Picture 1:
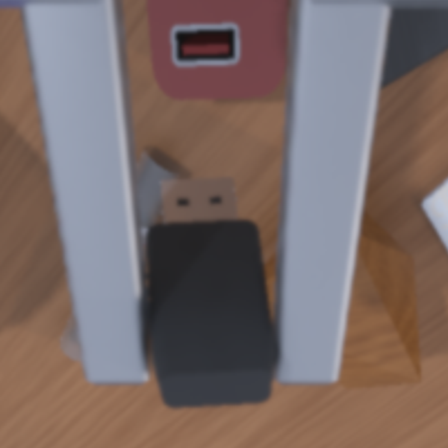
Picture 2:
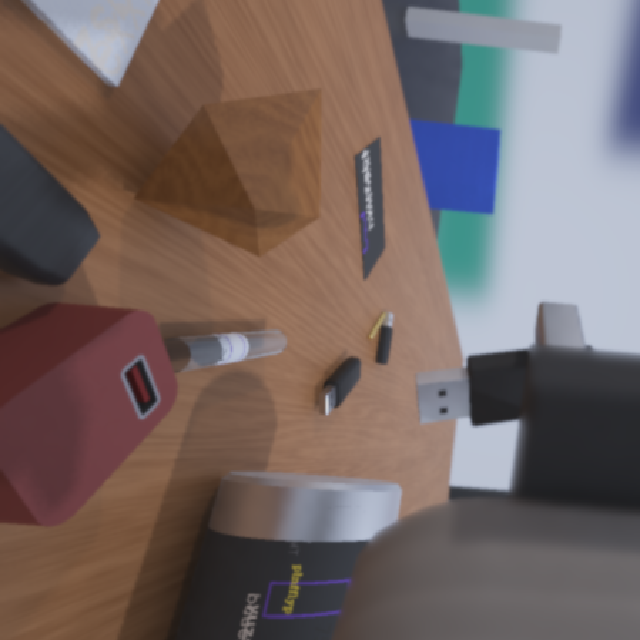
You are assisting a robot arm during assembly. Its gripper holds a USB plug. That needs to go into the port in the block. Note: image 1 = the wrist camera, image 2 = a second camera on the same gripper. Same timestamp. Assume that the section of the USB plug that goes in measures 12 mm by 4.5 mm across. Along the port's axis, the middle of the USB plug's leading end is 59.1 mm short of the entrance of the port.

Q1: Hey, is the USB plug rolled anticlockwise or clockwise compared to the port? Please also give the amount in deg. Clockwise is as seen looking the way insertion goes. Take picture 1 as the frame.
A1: 1.6° clockwise
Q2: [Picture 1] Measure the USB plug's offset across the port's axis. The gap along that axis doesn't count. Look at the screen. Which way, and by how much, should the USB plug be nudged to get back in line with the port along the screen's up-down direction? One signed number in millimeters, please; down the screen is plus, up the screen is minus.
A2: -5 mm
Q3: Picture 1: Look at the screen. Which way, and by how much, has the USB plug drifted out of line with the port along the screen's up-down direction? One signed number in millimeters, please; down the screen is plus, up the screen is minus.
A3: +5 mm
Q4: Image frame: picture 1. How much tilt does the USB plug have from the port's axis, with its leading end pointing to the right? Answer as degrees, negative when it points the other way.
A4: -4.6
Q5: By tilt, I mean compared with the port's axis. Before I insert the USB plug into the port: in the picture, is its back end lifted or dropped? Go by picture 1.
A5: Dropped
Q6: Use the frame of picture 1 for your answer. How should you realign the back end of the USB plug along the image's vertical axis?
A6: Tilt it up
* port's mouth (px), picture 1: [205, 45]
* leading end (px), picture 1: [197, 191]
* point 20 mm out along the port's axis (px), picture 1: [204, 77]
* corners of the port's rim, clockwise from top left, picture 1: [174, 30], [235, 28], [235, 59], [176, 61]
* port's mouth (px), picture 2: [141, 387]
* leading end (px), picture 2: [417, 398]
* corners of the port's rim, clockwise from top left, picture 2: [123, 372], [141, 357], [158, 400], [142, 417]
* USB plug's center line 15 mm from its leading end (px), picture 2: [481, 390]
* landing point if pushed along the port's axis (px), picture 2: [157, 376]
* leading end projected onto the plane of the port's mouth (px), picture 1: [203, 73]
